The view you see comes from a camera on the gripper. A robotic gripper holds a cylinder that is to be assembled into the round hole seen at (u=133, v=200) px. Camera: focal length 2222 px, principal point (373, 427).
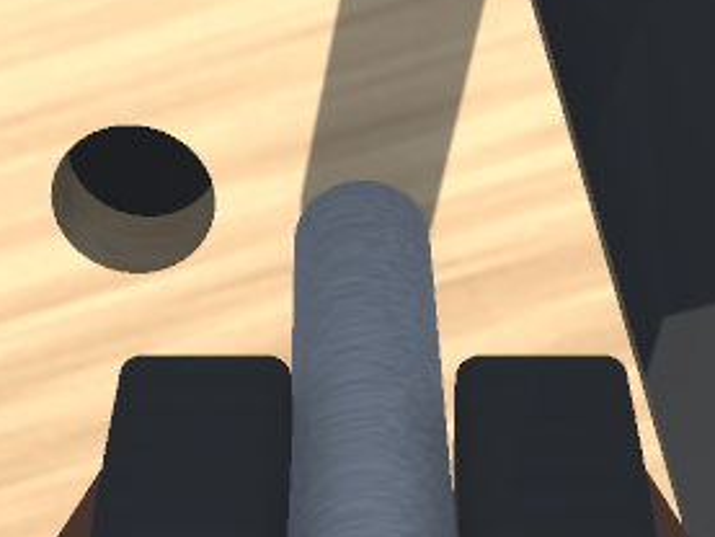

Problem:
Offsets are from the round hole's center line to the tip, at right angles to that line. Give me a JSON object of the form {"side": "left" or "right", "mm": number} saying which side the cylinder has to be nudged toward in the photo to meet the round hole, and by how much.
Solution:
{"side": "left", "mm": 11.4}

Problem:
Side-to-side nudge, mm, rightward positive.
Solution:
-11.4 mm
